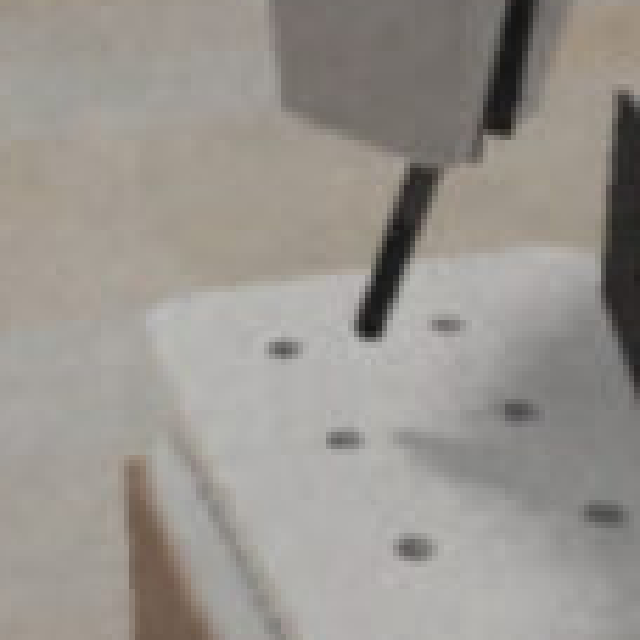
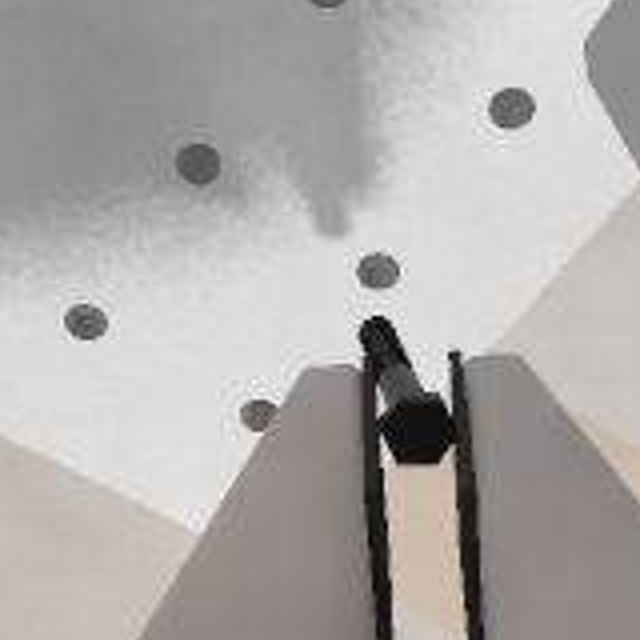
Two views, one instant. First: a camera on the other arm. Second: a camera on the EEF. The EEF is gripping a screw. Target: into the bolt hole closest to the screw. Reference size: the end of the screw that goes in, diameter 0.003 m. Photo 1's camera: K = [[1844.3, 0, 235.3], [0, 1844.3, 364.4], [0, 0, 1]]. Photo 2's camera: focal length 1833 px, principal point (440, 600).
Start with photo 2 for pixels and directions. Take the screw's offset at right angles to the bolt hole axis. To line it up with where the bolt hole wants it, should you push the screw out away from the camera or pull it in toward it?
Push out
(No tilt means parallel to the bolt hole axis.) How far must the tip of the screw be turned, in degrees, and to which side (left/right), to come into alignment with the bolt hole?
5.7 degrees, right
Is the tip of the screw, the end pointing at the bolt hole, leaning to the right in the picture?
No
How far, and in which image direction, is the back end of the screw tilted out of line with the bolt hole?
5.7° to the right
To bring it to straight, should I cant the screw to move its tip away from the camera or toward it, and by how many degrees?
Tip toward the camera, 19.4°
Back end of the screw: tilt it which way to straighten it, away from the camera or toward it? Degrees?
Away from the camera, 19.4°
